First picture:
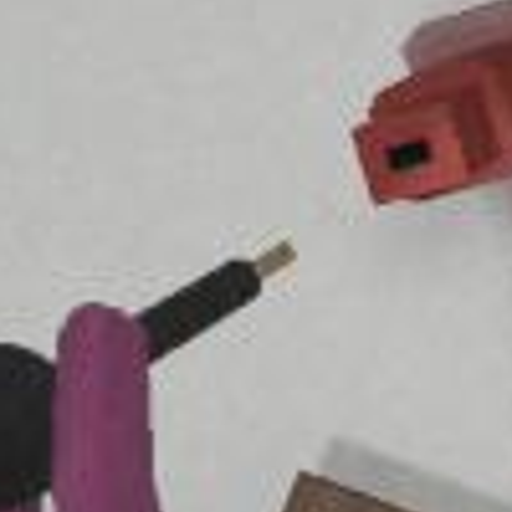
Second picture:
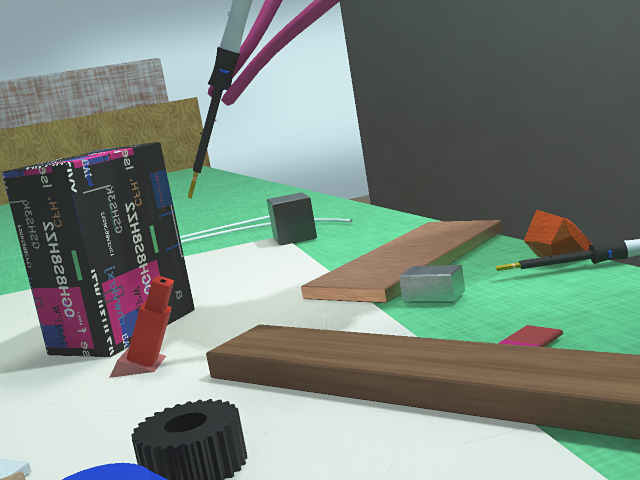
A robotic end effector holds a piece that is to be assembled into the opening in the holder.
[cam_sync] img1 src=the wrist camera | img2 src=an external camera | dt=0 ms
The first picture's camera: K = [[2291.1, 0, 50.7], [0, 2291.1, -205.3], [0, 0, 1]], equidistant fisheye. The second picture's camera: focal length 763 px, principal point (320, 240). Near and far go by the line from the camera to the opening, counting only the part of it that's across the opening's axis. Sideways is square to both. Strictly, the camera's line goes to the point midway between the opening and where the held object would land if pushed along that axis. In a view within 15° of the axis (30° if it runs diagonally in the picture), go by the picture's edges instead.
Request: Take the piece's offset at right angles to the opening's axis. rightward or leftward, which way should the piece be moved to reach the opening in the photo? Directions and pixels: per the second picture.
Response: leftward

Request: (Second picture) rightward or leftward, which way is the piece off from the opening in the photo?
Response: rightward

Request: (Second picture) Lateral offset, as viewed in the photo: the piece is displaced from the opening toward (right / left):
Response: Right
